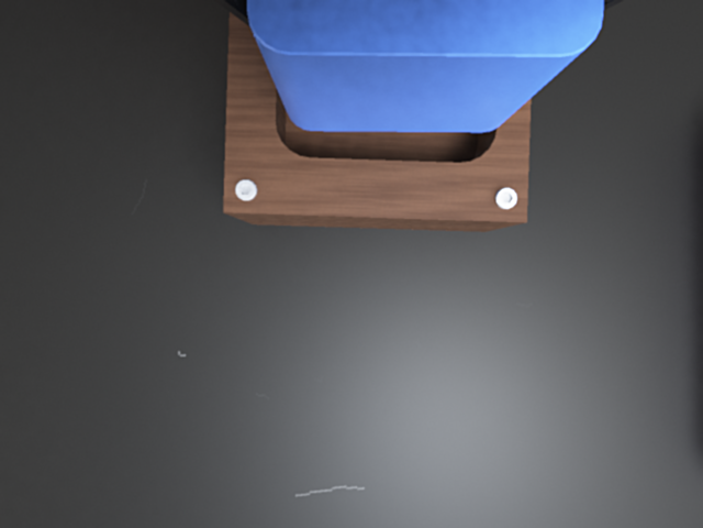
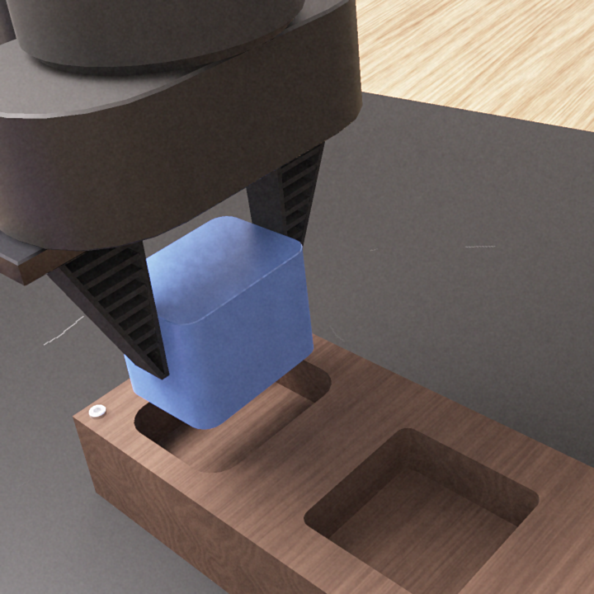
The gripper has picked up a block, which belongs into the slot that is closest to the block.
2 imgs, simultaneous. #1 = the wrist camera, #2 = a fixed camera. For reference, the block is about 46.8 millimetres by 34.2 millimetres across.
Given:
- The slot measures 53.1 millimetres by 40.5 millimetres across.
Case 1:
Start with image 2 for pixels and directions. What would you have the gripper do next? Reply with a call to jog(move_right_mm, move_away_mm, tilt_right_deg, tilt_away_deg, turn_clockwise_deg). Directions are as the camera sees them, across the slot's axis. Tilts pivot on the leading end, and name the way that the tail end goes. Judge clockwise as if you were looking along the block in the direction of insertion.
jog(0.9, 0.4, 0, 0, 1)
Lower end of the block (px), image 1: (397,50)
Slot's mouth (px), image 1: (387,75)
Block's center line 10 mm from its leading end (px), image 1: (403,24)
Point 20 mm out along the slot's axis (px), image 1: (396,31)
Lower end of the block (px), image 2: (224,366)
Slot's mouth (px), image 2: (233,400)
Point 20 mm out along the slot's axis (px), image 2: (224,347)
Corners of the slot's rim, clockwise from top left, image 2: (121,420), (249,332), (343,380), (214,482)
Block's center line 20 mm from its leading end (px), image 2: (214,310)
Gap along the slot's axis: 13 mm
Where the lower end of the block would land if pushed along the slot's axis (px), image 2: (230,401)
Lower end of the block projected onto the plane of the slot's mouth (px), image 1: (391,76)
